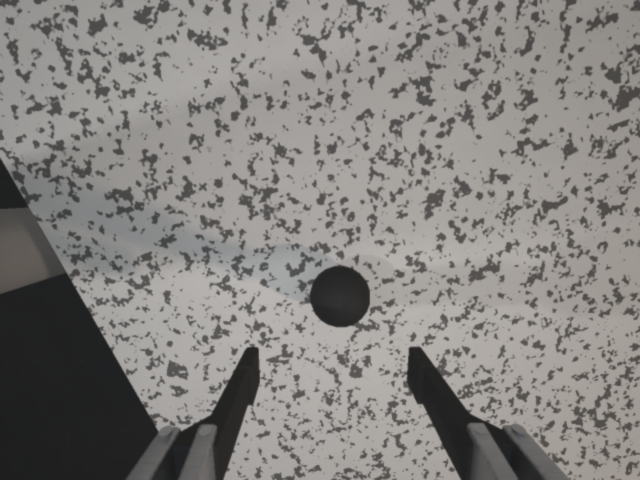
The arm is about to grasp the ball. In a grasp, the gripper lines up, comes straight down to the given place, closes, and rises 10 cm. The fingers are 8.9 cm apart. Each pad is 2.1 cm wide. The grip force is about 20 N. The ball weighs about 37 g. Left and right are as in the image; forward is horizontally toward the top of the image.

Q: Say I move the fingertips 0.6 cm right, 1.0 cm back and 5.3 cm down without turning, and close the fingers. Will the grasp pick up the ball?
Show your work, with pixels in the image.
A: Open fingertips: (282, 333) and (392, 332)
Their height above the table: 3.3 cm
Way in: clear.
The fingers overlap it by 0.8 cm from their tips.
They meet a corner or a slope.
That's too steep for friction to hold.
Answer: No
